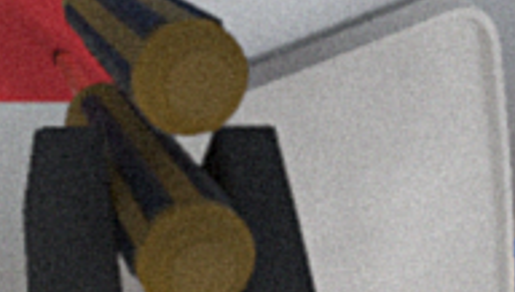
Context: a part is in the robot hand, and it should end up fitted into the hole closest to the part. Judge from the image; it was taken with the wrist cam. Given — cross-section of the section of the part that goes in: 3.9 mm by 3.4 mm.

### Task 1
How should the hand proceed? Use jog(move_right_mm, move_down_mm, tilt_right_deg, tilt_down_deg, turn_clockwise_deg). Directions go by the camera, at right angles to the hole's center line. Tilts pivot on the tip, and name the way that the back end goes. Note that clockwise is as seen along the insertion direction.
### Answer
jog(0.0, 0.1, 0, 0, 0)
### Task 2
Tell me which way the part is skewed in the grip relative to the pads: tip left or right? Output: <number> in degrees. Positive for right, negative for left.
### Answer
0
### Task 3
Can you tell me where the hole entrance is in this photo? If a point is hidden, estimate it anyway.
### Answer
[61, 57]
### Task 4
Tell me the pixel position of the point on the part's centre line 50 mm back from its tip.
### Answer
[103, 119]
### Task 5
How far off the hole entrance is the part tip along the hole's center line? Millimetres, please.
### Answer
Hard to tell when looking along the axis: probably 0 to 8 mm. A look from the side would settle it.
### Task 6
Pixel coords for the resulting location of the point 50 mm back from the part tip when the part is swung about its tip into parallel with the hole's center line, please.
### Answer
[103, 119]
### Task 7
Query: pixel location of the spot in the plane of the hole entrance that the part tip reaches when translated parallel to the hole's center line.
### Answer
[61, 57]
